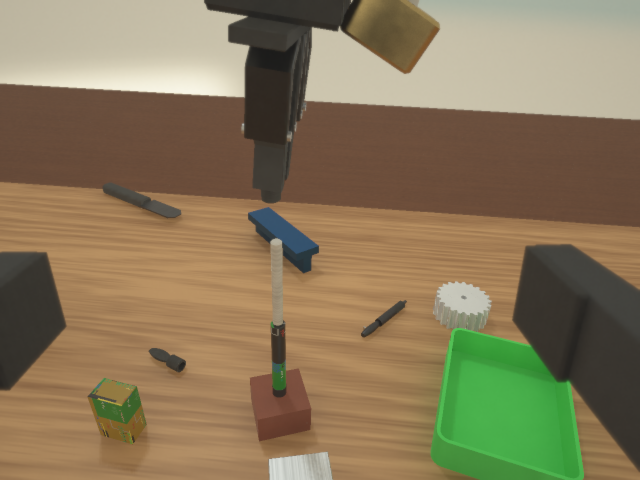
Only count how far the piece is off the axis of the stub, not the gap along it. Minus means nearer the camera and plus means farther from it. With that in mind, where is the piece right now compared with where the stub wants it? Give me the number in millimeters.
+2.1 mm

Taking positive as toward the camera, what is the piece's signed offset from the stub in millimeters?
-2.1 mm

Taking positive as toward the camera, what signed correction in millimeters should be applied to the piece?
+2.1 mm

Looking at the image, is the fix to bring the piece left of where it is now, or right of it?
The fix is to bring it right.

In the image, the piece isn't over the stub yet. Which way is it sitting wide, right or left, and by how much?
Left, 2.2 mm
